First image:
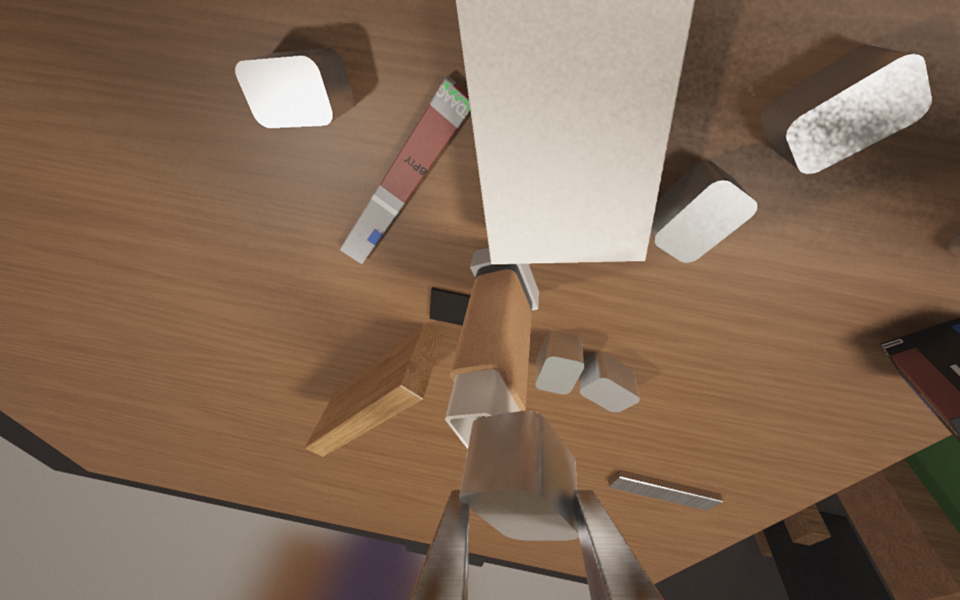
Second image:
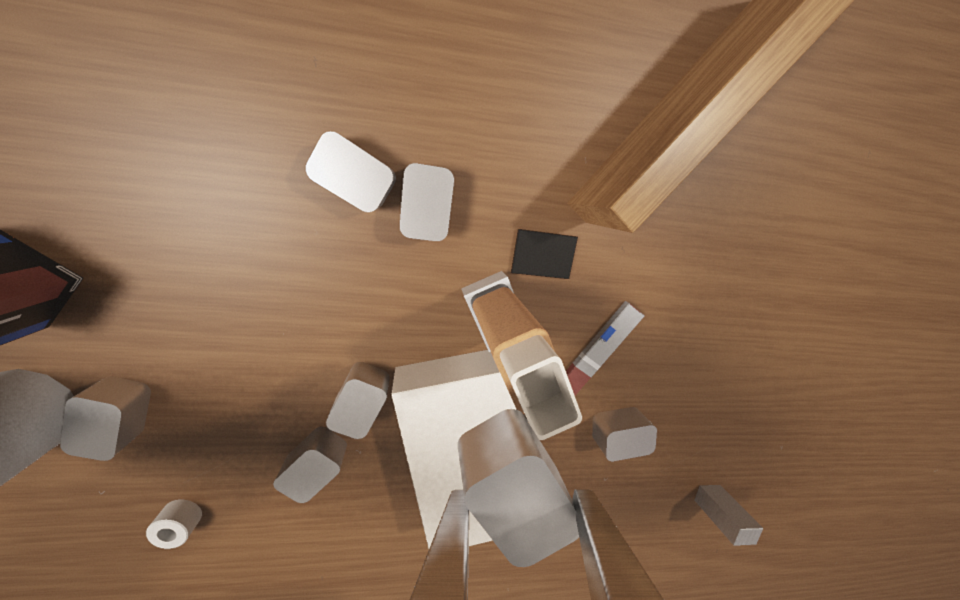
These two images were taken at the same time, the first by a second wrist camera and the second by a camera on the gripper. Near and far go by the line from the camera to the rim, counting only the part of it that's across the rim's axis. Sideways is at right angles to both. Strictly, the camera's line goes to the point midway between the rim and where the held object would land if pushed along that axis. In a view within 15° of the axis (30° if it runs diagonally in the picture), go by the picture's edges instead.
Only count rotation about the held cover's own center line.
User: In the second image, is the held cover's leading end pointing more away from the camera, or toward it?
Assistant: away
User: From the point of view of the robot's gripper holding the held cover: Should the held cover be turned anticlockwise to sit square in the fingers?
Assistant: no
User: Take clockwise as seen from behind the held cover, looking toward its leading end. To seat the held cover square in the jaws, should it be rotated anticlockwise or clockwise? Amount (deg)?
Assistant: clockwise, 29.3 degrees
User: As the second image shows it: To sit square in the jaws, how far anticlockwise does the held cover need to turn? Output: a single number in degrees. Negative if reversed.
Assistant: -29.3
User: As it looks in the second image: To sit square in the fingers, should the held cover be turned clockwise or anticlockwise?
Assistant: clockwise
